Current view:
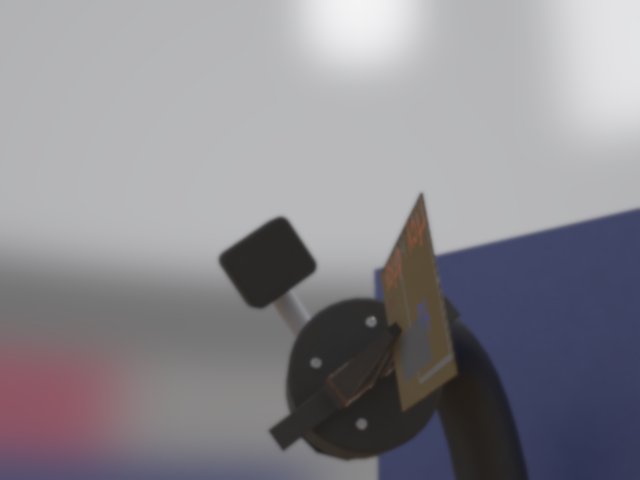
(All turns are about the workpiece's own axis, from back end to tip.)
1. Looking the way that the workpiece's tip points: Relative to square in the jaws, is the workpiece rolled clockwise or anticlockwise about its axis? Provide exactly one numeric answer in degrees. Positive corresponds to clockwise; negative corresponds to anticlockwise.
-29

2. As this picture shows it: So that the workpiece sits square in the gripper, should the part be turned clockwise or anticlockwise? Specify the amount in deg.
29° anticlockwise
